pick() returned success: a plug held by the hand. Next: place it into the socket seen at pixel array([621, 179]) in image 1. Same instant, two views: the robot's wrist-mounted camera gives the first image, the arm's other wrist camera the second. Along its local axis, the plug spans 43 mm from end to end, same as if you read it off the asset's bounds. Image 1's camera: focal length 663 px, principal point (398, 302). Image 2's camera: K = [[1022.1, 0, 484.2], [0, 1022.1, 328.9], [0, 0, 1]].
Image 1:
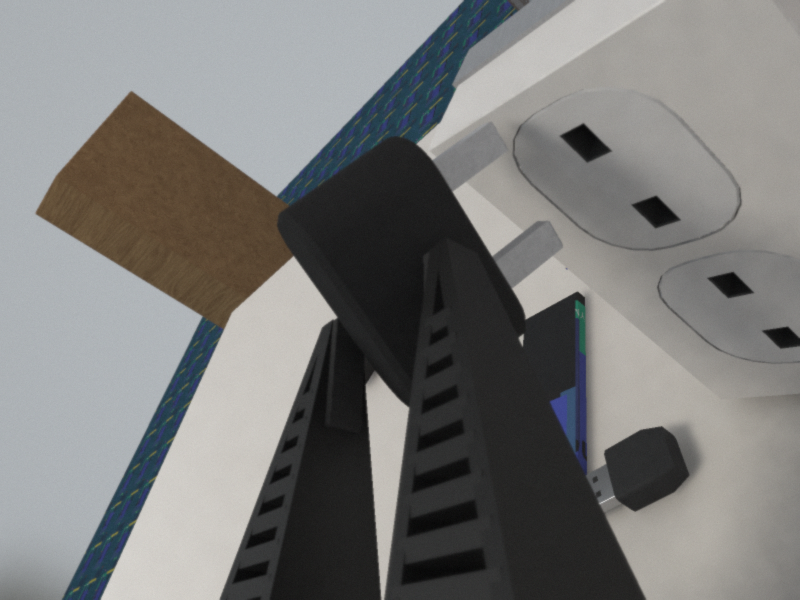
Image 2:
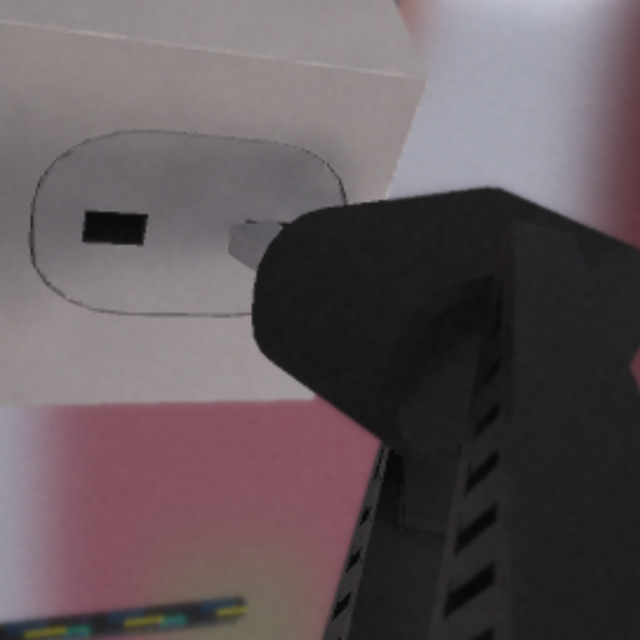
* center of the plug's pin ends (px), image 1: (524, 185)
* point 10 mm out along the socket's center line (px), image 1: (610, 218)
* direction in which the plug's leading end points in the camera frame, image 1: [0.77, -0.60, 0.22]
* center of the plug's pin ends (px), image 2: (315, 225)
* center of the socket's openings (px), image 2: (194, 232)
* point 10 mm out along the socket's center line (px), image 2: (204, 281)
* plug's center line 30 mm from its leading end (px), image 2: (461, 306)
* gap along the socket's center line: 9 mm
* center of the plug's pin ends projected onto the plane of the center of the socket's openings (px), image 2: (303, 186)
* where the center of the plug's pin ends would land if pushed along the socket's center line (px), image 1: (536, 153)
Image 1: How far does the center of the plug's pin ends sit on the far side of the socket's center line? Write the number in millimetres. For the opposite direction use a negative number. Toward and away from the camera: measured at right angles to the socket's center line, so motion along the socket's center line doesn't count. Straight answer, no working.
0
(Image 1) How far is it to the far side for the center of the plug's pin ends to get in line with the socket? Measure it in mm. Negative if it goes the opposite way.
0
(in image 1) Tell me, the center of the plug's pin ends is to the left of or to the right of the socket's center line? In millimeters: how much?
left, 17 mm
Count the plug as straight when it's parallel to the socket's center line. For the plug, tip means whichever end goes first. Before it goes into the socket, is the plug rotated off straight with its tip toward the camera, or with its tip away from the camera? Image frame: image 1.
It's rotated with its tip toward the camera.
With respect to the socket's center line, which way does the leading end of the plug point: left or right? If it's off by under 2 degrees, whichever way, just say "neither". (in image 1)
right
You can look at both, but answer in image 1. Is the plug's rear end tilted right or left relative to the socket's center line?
left
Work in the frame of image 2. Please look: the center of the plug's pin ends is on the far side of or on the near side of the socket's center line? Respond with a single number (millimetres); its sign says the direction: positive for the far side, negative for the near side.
-4
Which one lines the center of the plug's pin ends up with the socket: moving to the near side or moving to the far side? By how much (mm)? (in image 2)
far side, 4 mm
